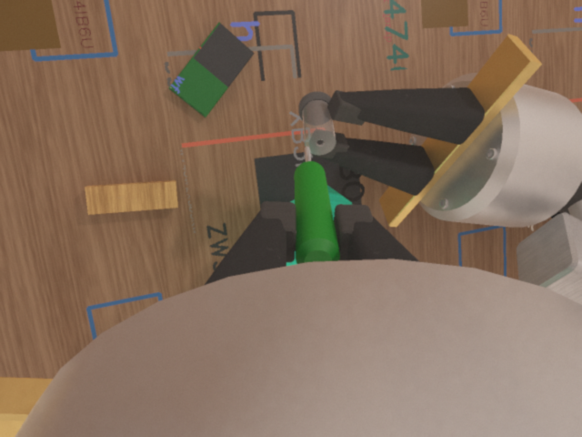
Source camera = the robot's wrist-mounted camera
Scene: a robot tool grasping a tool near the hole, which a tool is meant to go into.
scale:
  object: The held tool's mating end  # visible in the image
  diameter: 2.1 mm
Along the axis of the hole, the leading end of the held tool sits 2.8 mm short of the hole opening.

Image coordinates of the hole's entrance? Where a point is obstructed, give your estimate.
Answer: [320, 143]
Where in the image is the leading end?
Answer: [306, 146]
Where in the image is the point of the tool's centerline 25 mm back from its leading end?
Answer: [309, 169]
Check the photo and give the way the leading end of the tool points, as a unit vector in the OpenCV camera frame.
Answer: [0.01, -0.47, 0.88]
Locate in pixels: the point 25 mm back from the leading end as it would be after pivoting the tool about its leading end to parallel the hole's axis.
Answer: [310, 190]
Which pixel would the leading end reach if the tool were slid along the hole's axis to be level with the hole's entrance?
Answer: [306, 141]
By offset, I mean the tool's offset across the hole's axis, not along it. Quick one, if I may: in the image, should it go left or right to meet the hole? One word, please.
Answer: right
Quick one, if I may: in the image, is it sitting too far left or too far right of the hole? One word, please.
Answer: left
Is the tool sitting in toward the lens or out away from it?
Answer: in
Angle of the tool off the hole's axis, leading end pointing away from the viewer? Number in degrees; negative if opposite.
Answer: 21
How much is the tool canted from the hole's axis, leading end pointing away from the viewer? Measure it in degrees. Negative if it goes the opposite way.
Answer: 21
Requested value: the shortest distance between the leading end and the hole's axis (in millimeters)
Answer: 6
